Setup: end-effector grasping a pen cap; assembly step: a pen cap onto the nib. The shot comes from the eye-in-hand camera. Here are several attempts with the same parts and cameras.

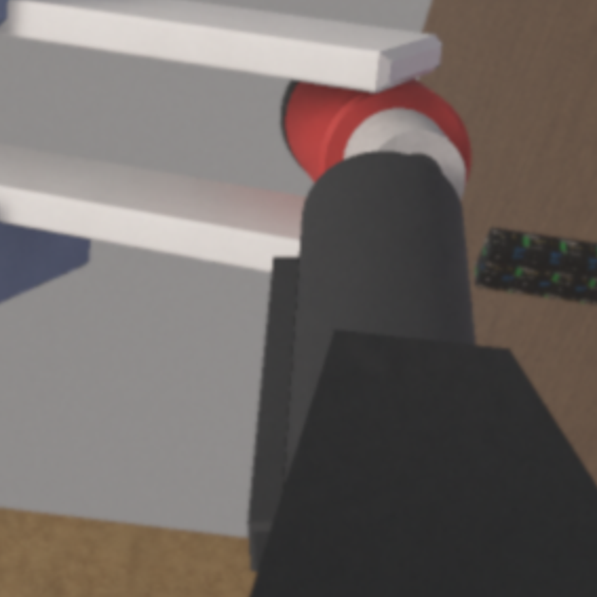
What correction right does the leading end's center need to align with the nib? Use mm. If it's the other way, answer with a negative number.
5.7
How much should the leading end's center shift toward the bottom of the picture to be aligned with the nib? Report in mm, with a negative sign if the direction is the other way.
-1.7
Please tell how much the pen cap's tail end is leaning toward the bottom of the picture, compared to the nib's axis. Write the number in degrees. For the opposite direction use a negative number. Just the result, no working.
16
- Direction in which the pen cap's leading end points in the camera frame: [0.00, -0.51, 0.86]
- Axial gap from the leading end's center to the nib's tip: 3.4 mm

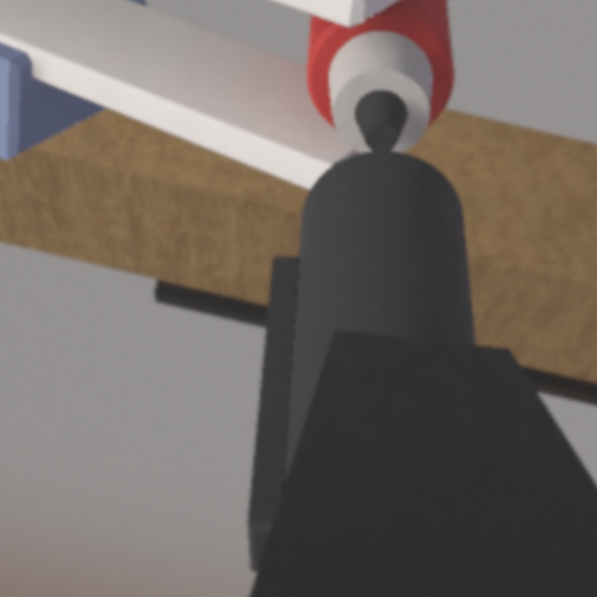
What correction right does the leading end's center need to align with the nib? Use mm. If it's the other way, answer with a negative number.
0.0
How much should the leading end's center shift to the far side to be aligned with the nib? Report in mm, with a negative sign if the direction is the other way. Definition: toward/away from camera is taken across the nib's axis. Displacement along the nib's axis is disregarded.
0.0
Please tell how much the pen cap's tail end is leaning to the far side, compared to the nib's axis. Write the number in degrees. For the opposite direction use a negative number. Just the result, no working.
0
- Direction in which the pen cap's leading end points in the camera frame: [0.00, -0.51, 0.86]
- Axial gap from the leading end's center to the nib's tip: 18.2 mm

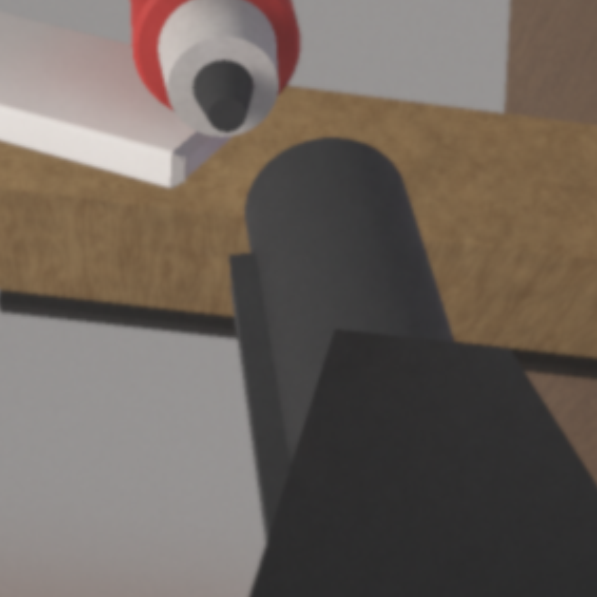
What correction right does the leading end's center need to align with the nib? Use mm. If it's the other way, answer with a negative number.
-7.8
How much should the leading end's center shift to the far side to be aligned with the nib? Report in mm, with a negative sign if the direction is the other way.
-11.9
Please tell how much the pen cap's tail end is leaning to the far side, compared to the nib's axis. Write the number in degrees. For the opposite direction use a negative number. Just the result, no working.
2
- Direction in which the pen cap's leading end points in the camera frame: [-0.14, -0.55, 0.82]
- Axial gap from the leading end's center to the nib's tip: 0.5 mm
